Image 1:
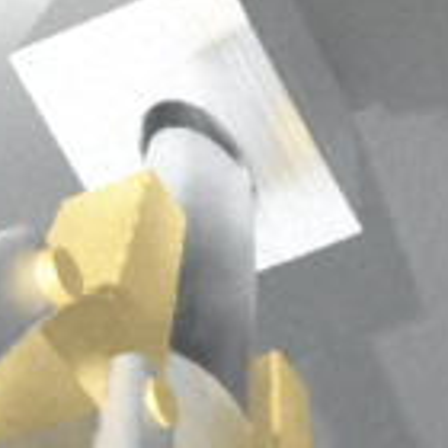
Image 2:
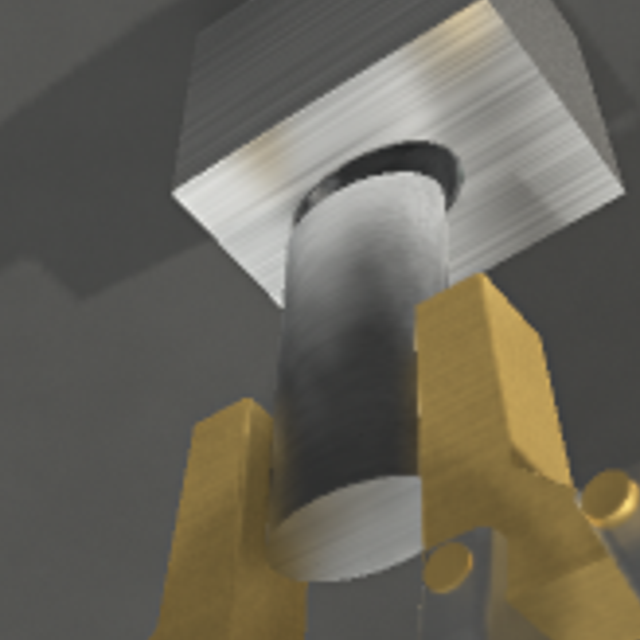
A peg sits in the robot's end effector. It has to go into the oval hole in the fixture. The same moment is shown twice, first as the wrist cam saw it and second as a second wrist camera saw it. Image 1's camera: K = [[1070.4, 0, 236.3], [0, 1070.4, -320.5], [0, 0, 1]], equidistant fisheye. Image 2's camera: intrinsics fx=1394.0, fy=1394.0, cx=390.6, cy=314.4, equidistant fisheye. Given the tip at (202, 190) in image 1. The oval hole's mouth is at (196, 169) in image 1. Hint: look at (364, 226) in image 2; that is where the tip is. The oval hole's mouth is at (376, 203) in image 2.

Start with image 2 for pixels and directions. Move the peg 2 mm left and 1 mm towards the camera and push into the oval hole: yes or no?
No. That move goes the wrong way. Tilt the peg's tail end 2 degrees right and 3 degrees towards the camera, pivoting on its tip. Shift the peg 2 mm right and 1 mm towards the camera. Then push it straight in.
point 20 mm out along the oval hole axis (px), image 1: (180, 239)
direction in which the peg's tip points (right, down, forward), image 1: [0.02, -0.07, 1.00]
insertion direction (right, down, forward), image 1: [0.07, -0.03, 1.00]
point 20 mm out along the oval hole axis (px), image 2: (382, 303)
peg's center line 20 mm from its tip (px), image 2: (362, 336)
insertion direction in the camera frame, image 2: [-0.04, -0.63, 0.77]
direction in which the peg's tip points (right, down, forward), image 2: [-0.01, -0.67, 0.74]
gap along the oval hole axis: 3 mm
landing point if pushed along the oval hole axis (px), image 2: (363, 212)
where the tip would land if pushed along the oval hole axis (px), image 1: (204, 180)
